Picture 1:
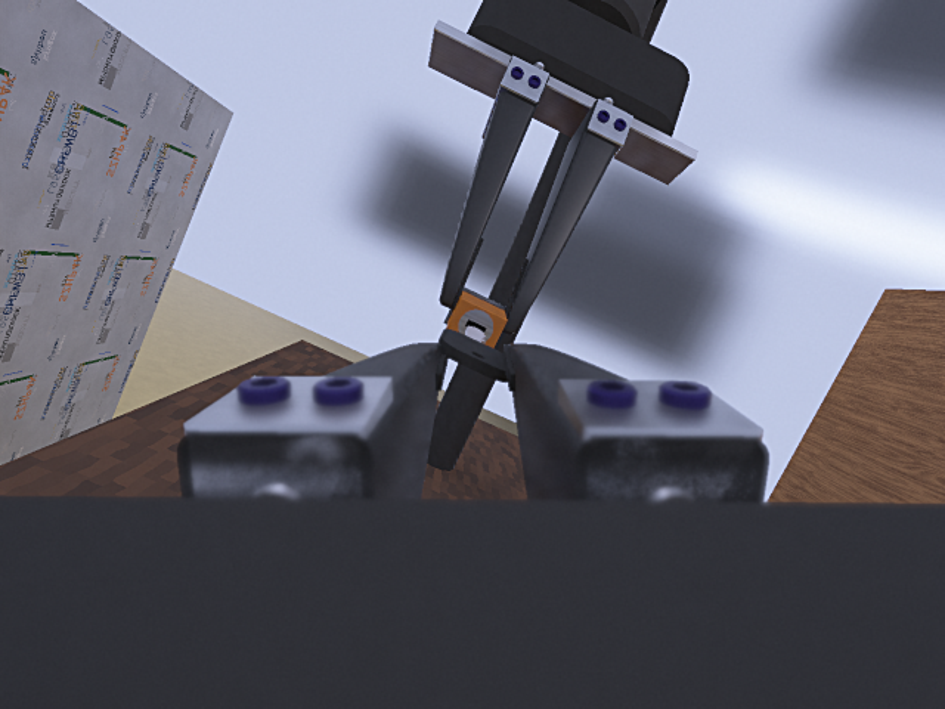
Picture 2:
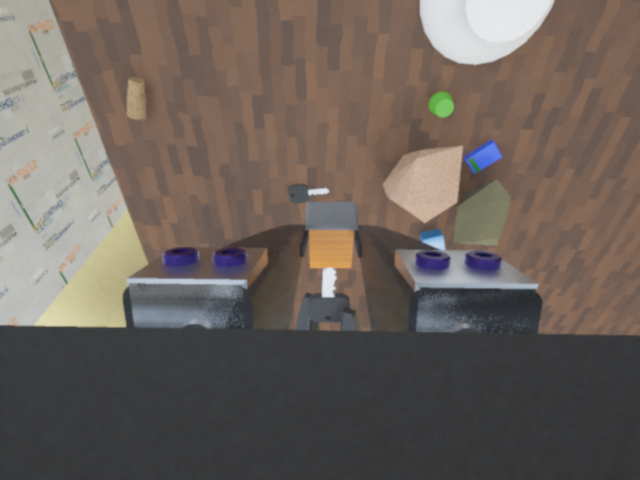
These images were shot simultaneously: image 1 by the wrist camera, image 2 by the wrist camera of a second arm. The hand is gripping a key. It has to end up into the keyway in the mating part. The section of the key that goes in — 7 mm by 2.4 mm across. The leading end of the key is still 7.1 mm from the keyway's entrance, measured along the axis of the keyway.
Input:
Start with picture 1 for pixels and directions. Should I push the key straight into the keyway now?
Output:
Yes. It's lined up and straight, so guide it straight in.
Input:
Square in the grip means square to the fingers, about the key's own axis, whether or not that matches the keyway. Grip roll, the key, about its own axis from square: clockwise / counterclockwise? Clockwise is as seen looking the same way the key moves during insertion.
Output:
clockwise
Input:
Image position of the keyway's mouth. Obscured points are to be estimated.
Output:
[475, 327]
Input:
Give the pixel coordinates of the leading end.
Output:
[475, 331]
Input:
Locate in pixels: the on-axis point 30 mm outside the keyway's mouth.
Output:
[475, 345]
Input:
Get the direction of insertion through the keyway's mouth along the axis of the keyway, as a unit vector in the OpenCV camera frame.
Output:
[-0.01, -0.22, 0.97]
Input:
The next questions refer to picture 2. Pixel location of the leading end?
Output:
[329, 266]
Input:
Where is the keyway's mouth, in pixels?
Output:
[330, 256]
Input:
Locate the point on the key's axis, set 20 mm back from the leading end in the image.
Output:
[329, 291]
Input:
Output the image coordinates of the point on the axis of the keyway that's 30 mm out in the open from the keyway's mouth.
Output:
[329, 295]
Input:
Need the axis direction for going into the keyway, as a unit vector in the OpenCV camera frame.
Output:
[0.01, -0.73, -0.68]
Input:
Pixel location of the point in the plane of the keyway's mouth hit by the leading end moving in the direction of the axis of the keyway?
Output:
[330, 256]
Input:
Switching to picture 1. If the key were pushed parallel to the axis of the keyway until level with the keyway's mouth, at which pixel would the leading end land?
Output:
[475, 327]
